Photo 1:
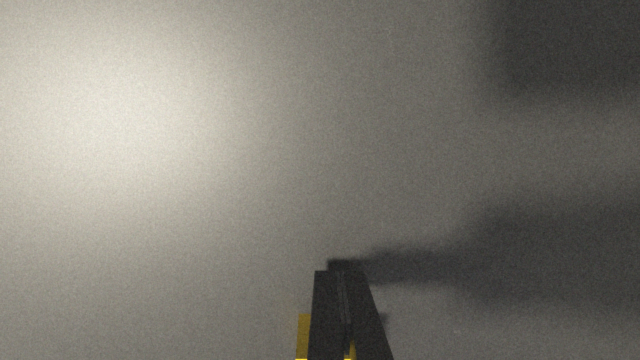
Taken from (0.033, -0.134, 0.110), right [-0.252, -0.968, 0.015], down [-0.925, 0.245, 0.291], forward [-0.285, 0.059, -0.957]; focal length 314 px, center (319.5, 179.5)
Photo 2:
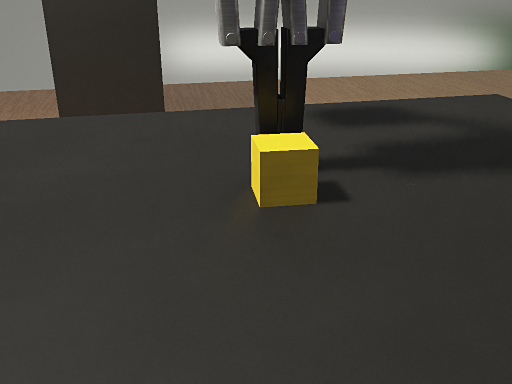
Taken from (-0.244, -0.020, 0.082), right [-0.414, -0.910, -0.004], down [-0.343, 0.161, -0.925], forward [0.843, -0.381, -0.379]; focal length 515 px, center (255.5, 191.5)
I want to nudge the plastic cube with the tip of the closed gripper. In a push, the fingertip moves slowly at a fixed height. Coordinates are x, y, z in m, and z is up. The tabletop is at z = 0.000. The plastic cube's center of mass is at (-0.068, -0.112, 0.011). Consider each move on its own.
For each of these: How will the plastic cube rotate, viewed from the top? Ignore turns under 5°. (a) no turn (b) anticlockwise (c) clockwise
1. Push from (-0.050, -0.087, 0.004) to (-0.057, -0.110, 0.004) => c
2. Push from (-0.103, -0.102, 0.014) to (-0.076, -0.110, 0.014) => a
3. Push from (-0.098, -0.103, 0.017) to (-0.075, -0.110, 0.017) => a
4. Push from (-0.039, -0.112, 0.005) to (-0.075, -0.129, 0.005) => c
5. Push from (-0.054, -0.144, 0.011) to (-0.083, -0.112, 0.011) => c
